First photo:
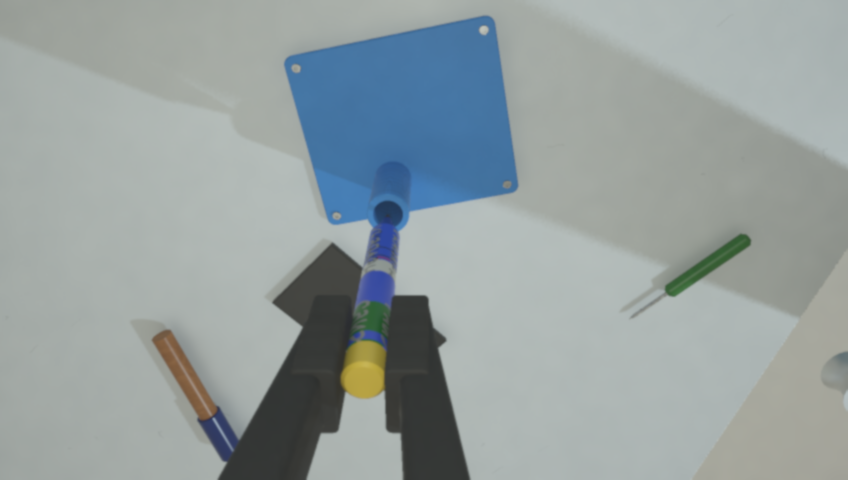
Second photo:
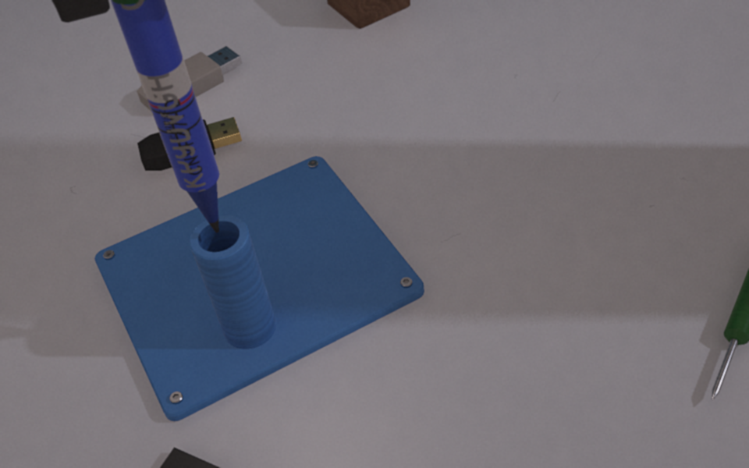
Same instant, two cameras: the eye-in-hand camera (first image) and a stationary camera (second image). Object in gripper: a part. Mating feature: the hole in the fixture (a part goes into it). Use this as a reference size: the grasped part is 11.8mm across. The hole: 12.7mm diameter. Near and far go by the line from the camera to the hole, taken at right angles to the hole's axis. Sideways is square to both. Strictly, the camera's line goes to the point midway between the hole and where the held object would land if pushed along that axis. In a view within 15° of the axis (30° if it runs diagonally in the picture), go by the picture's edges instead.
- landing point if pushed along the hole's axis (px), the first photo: x=388, y=213
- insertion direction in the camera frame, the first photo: [0.00, -0.41, 0.91]
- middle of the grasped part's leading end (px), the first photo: x=387, y=215
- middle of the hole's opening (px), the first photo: x=388, y=214
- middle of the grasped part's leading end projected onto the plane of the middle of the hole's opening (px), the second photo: x=218, y=235
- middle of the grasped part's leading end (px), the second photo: x=217, y=231
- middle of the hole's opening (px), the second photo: x=218, y=236
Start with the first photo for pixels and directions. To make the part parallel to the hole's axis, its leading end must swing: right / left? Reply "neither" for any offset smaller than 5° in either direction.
neither
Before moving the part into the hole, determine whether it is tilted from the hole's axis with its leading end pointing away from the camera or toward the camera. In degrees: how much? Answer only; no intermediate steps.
0°
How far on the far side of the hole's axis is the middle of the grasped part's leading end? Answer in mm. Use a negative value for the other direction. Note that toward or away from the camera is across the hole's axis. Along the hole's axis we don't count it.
-0.3
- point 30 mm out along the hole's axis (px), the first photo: x=383, y=244
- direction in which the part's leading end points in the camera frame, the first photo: [0.00, -0.41, 0.91]
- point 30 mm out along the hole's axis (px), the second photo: x=193, y=163
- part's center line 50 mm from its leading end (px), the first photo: x=379, y=269
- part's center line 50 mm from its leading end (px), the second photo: x=172, y=99
